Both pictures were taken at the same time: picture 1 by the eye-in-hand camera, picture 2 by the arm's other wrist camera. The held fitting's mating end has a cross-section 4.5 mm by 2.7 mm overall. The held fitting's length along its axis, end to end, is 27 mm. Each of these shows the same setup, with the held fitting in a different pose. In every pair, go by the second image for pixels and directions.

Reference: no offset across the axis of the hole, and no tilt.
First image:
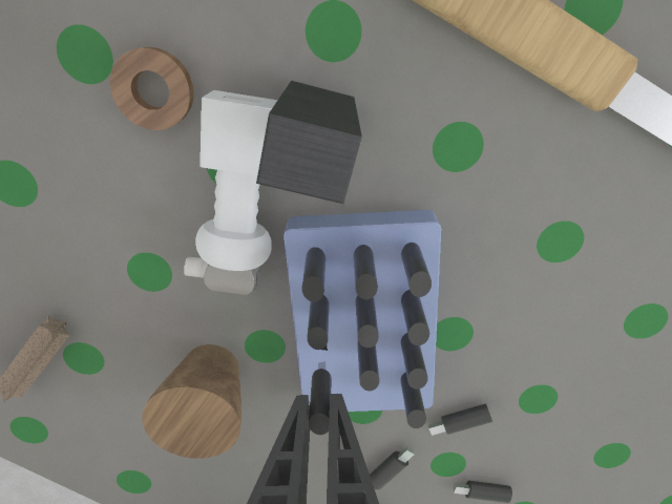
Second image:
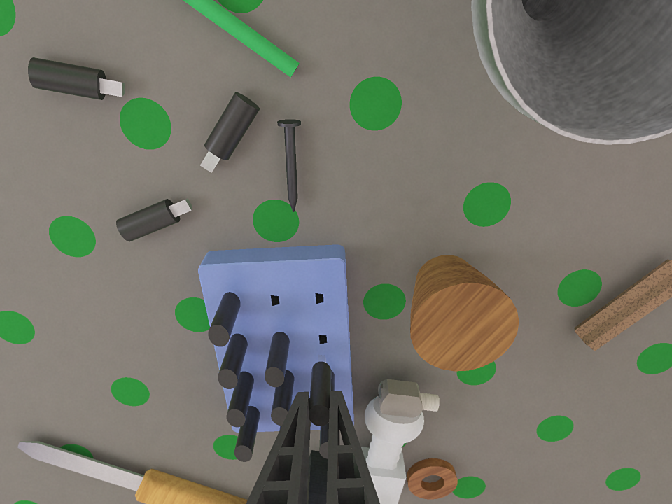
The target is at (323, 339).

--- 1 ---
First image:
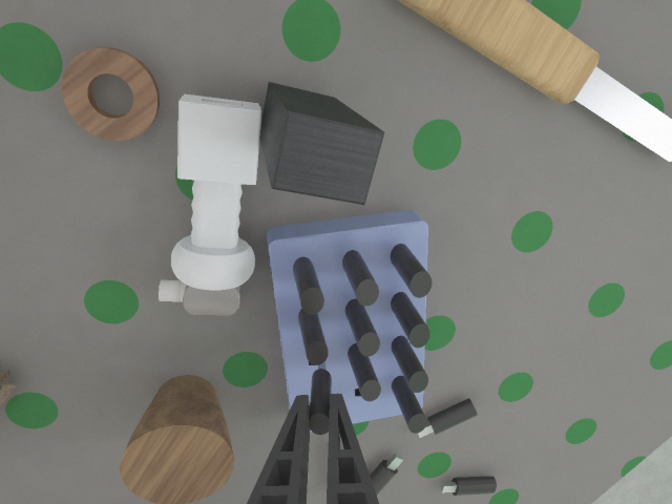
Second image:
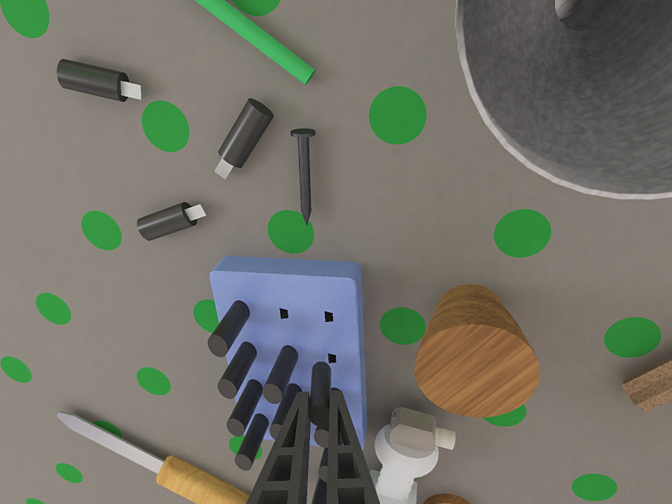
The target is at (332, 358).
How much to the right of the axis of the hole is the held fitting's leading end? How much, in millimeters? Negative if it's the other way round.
-3.5
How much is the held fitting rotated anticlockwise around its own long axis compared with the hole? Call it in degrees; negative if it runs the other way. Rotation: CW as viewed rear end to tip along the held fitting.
0.0
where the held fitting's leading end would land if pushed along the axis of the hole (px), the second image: (323, 355)
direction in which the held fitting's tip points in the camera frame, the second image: [0.00, -0.45, 0.89]
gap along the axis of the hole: 2.3 mm

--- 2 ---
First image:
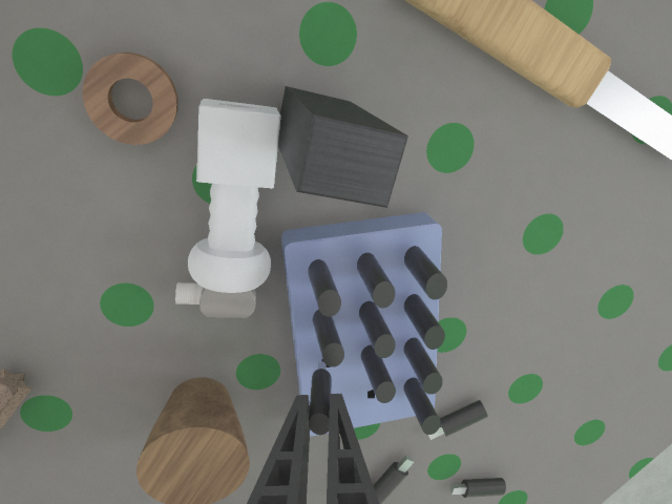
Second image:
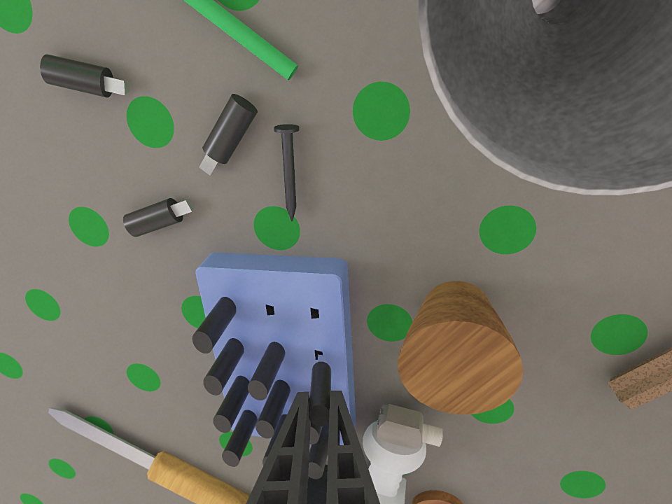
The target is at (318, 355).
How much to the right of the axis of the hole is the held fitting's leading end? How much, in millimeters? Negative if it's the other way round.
1.6
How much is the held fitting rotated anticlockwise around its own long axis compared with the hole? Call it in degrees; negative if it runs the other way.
0.0
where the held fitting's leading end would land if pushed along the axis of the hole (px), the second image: (323, 356)
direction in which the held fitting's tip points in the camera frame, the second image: [0.00, -0.45, 0.89]
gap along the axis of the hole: 1.7 mm

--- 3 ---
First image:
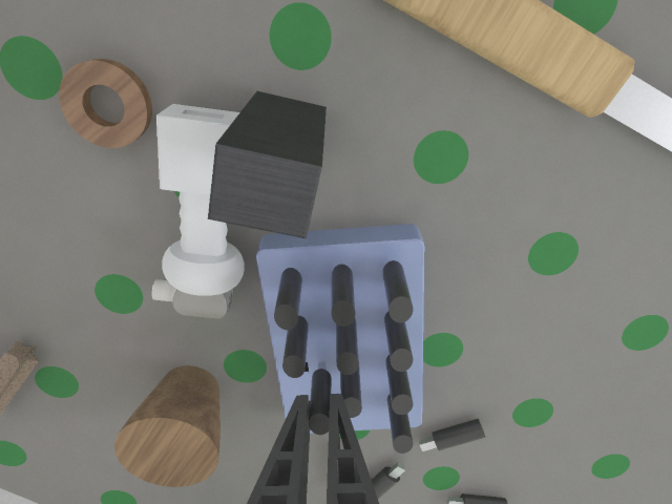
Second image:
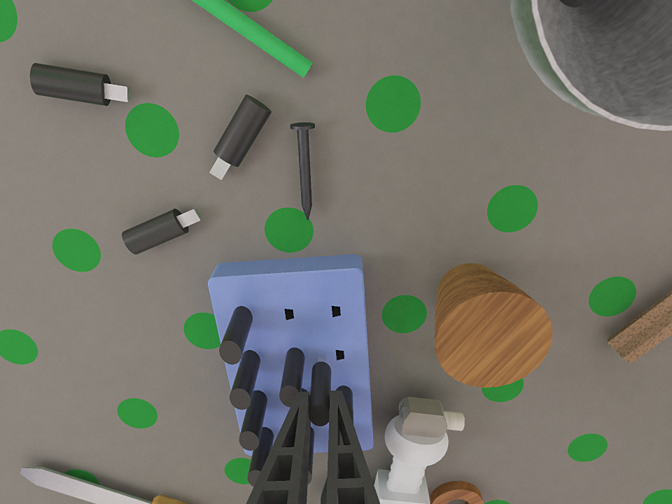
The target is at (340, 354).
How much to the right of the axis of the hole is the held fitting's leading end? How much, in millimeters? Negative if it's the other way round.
-6.6
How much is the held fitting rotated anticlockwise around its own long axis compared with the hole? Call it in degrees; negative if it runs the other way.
-1.2
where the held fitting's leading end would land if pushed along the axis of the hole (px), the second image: (322, 357)
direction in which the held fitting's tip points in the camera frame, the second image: [0.00, -0.45, 0.89]
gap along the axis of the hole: 0.8 mm

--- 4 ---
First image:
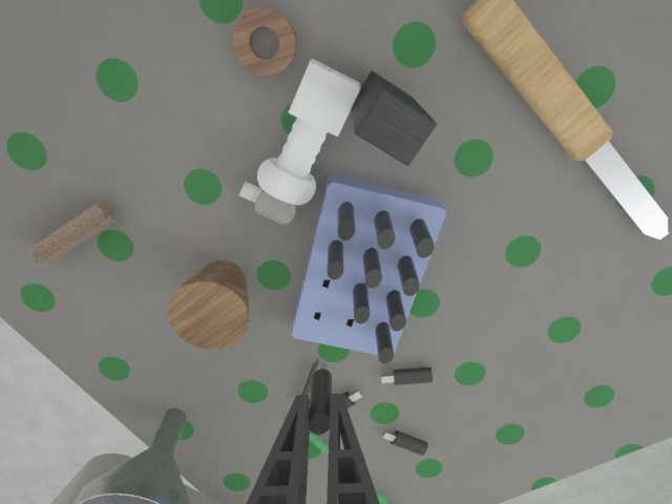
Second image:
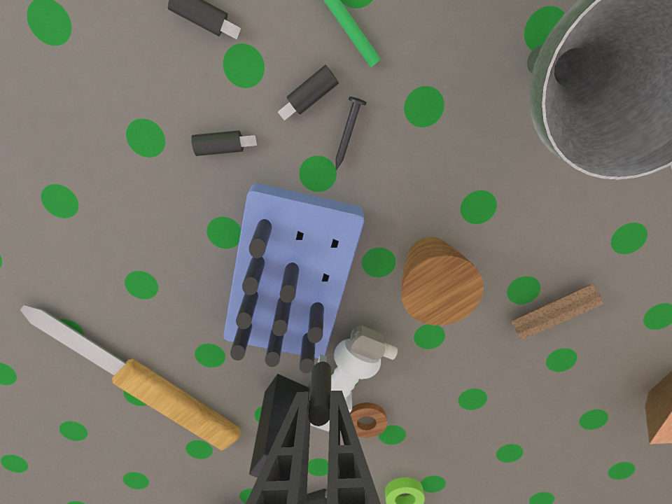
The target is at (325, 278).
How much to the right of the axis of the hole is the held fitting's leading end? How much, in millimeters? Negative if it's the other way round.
0.0
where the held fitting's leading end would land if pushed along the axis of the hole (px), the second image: (325, 277)
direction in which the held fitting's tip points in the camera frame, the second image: [0.00, -0.45, 0.89]
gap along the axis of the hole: 59.4 mm

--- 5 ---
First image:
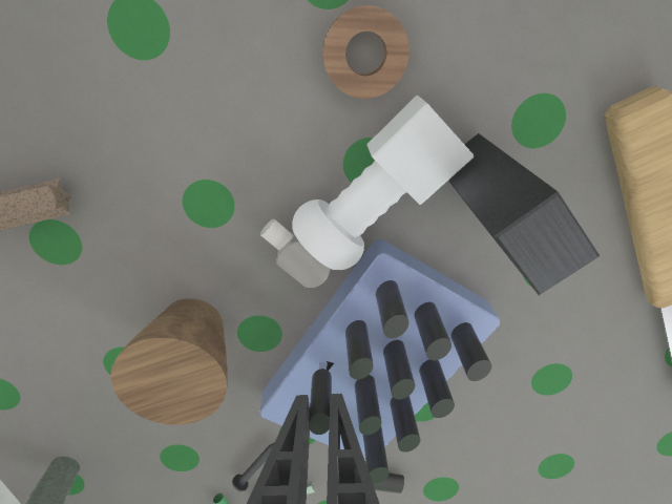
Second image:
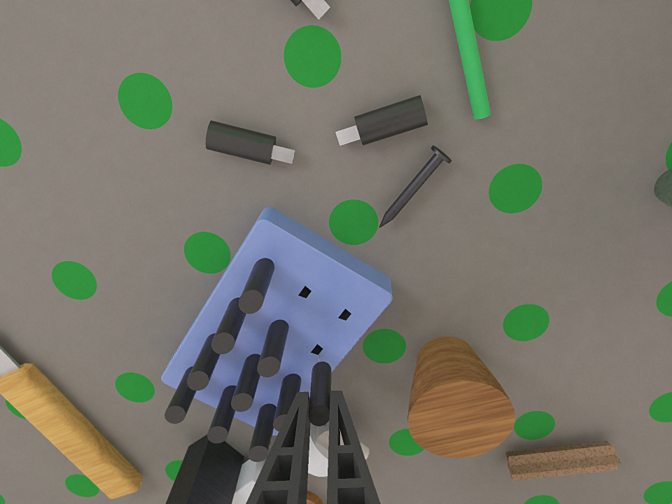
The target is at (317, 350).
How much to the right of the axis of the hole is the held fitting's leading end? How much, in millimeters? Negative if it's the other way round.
2.2
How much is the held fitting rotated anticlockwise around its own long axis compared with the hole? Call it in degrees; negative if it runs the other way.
22.9
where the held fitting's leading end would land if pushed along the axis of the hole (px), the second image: (322, 354)
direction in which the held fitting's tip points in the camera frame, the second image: [0.00, -0.45, 0.89]
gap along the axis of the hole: 2.4 mm
